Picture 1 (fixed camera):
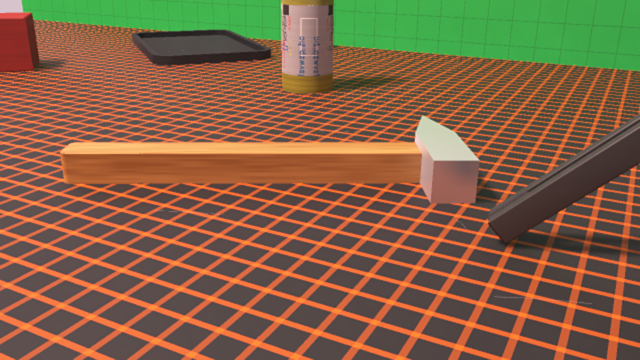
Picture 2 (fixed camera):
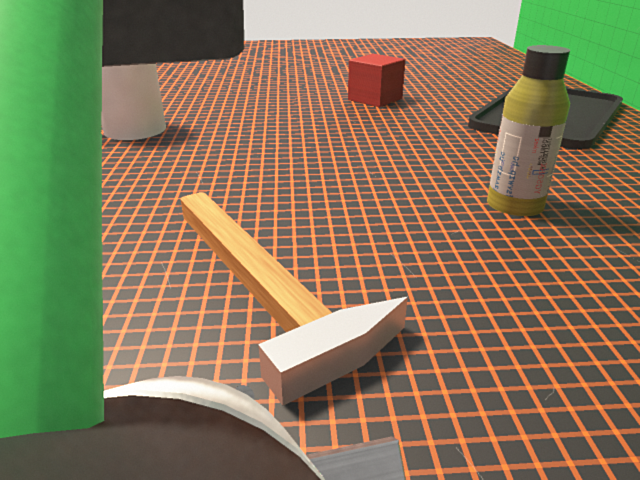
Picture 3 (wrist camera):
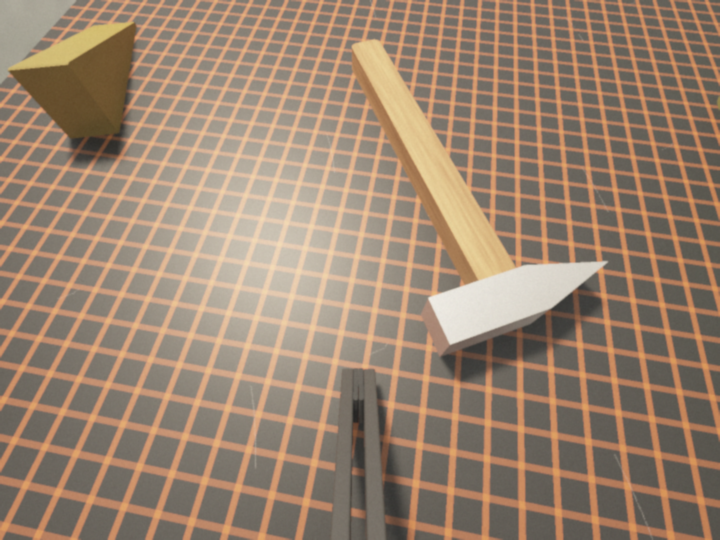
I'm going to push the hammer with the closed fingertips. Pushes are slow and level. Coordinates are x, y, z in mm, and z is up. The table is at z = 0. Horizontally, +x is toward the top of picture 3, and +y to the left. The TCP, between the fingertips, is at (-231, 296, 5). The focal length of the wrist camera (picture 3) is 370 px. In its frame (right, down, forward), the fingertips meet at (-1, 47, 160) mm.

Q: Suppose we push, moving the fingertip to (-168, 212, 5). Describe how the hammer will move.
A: It slides along with almost no turn.
